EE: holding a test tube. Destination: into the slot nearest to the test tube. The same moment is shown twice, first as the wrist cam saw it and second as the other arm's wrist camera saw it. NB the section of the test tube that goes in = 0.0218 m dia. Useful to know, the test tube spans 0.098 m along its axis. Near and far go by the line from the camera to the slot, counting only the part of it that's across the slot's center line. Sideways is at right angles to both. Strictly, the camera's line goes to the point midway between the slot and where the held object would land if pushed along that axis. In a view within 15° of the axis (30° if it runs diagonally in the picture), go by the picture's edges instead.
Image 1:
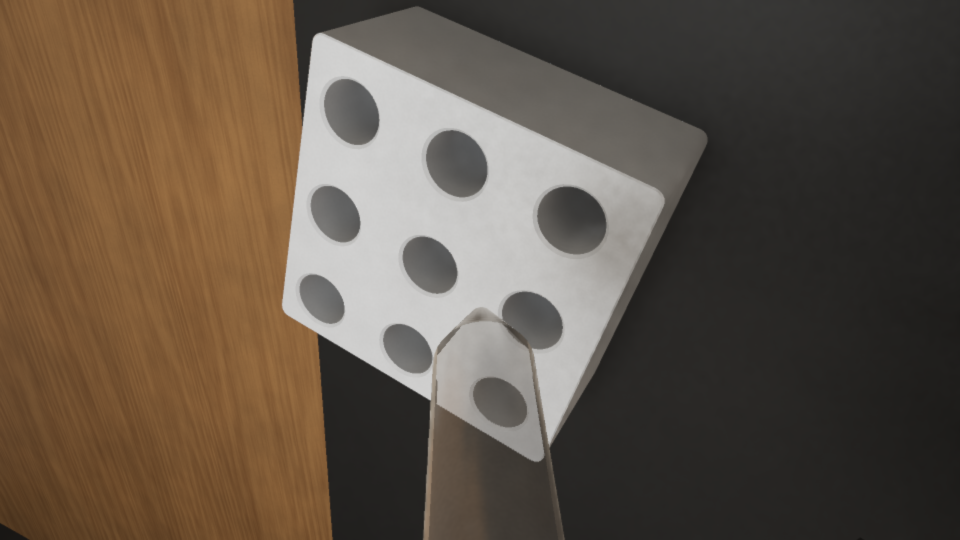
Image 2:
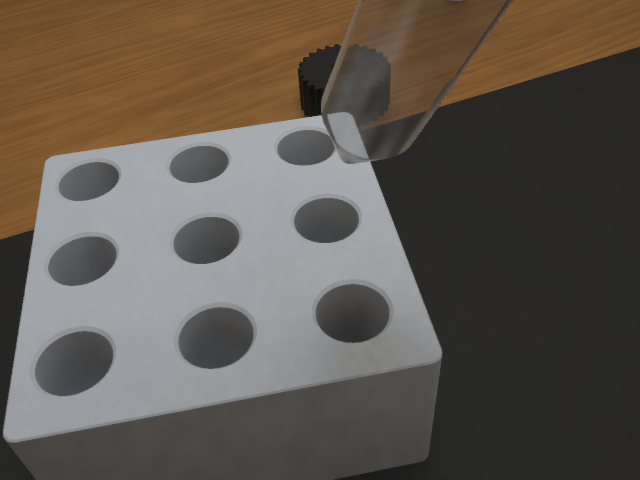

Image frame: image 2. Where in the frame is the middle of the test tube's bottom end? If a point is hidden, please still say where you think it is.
(349, 153)
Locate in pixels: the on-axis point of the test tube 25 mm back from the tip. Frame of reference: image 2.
(378, 99)
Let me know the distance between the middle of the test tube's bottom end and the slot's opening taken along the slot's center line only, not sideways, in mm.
60
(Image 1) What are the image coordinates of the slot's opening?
(569, 222)
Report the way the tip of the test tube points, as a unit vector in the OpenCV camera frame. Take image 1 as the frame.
[-0.03, -0.46, 0.89]
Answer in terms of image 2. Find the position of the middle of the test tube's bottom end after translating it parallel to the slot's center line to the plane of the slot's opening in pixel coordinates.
(353, 309)
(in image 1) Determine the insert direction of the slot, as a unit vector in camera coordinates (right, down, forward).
[0.45, -0.43, 0.78]
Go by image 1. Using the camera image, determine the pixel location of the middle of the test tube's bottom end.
(481, 316)
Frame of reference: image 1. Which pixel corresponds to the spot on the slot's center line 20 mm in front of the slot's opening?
(544, 249)
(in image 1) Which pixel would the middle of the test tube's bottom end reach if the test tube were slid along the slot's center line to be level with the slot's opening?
(570, 221)
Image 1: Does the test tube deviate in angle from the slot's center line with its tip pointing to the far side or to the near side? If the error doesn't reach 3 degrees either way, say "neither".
far side
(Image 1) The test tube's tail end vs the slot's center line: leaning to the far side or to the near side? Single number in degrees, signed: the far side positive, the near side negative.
-19
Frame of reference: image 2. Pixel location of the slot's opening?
(352, 310)
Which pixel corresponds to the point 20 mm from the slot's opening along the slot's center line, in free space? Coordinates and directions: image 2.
(351, 265)
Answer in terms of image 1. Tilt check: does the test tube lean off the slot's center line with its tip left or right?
left
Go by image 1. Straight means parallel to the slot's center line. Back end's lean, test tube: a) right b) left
a
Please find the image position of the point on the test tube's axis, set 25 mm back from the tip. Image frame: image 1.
(484, 379)
